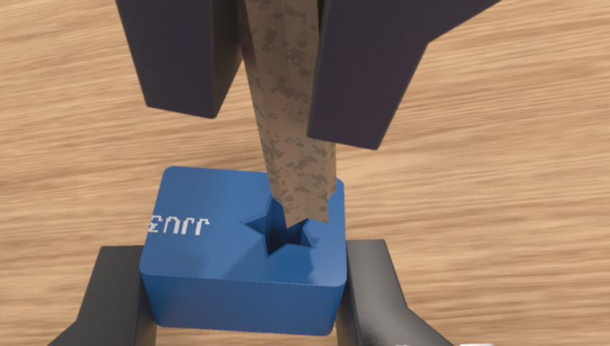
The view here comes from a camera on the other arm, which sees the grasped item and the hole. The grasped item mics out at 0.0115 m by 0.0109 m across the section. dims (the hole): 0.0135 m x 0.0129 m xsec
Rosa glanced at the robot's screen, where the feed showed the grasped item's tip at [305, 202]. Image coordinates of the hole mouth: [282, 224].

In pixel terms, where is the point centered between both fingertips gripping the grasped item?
[278, 76]
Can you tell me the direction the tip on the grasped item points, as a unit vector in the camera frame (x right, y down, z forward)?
[0.06, 0.57, 0.82]
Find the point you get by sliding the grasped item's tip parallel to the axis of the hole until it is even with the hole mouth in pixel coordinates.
[301, 232]
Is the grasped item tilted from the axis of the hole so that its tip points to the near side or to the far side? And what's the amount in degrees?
Far side, 7°
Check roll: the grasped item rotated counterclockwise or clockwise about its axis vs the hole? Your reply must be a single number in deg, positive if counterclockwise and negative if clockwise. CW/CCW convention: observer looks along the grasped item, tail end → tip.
-11
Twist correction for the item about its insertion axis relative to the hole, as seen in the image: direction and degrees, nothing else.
counterclockwise 11°
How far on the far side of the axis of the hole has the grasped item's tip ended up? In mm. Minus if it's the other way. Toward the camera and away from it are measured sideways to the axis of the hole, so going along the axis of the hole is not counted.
-1.3
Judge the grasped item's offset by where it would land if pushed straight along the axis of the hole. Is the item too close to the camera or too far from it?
Too close
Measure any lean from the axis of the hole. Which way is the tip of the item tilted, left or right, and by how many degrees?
Right, 8 degrees
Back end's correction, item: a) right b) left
a
